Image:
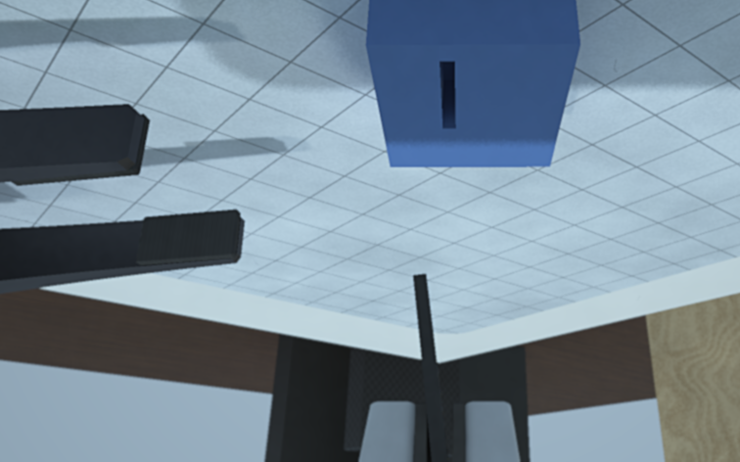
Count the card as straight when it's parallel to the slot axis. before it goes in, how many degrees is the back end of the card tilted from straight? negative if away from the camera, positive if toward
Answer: +3.8°

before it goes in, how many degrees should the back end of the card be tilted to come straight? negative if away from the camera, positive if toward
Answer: -3.8°

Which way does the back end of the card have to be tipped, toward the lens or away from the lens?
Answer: Away from the lens

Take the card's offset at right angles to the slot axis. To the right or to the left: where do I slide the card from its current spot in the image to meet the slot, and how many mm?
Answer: To the right, 4.0 mm

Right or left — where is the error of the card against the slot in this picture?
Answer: Left

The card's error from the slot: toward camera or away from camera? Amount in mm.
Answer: Toward camera, 5.6 mm.

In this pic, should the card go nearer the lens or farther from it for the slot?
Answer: Farther

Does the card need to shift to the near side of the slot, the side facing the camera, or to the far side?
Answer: far

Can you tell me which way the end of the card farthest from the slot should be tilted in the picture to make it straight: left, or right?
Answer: Left
